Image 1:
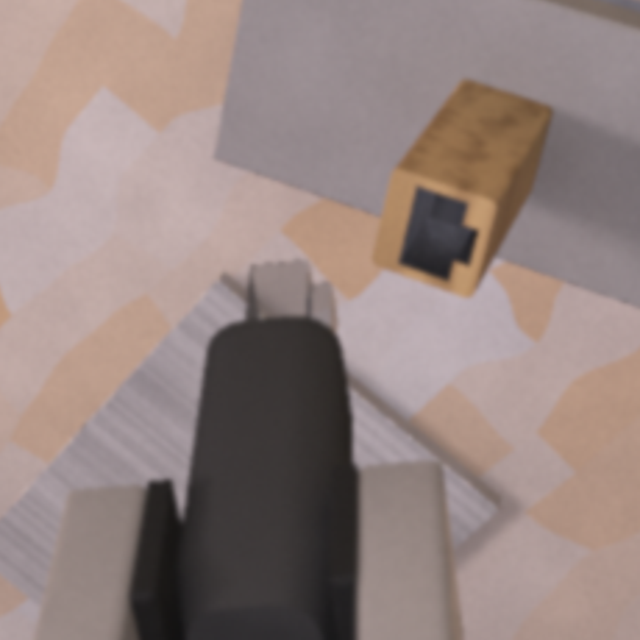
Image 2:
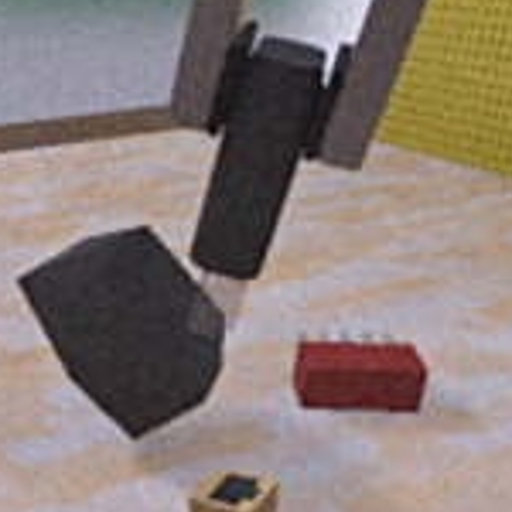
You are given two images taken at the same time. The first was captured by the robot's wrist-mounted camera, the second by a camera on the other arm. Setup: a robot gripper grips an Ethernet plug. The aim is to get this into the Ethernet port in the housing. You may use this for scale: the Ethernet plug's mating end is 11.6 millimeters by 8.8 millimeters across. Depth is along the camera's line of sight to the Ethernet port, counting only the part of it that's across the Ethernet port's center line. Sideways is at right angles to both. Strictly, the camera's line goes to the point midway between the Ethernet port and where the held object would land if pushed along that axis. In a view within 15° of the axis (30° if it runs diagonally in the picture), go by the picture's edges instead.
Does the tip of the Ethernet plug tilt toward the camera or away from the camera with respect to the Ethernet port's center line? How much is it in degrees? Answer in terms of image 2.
Away, 11 degrees
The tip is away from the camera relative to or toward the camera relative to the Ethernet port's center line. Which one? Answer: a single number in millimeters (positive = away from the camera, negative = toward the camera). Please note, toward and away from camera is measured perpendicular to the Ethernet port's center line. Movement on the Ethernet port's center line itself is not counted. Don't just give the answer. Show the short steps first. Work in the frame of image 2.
Image 2: tip at (207, 320), Ethernet port at (233, 489)
Image 1: tip at (286, 303), Ethernet port at (432, 234)
Let g be the gap along the axis, d the offset away from image 2's camera, and s the offset to the right in image 2
s ≈ -4.7 mm
In image 2 it looks 35.0 mm out along the axis: 0.85 g + 0.53 d + 0.01 s = 35.0
In image 1 it looks 15.7 mm out along the axis: 0.51 g - 0.62 d - 0.59 s = 15.7
Solving: g = 35.8 mm, d = 8.6 mm
Answer: 8.6
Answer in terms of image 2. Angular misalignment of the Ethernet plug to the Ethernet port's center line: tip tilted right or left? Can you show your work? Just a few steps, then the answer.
Tip at (207, 320)
50 mm back along its center line: (284, 73)
If it were straight, that would be at (202, 59)
The difference has a component of 81.6 px right
At about 5.91 px/mm, that's 81.6 / 5.91 = 13.8 mm
Its tail end leans asin(13.8 / 50) = 16° that way, so its tip points left
Answer: Left
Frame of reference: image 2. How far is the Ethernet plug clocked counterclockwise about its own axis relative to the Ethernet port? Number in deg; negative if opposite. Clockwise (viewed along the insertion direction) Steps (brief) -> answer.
Across its tip, its midline runs from (187, 314) to (228, 326)
Matched to the Ethernet port, that would run from (189, 311) to (226, 329)
So it's rolled about 18° counterclockwise
Answer: 18
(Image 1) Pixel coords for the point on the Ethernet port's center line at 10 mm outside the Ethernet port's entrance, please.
(410, 268)
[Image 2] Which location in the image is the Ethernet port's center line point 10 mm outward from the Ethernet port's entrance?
(232, 449)
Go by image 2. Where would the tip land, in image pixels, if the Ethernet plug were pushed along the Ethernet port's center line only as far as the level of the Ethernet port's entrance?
(211, 468)
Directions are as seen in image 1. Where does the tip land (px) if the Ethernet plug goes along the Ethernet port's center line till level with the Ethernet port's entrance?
(383, 176)
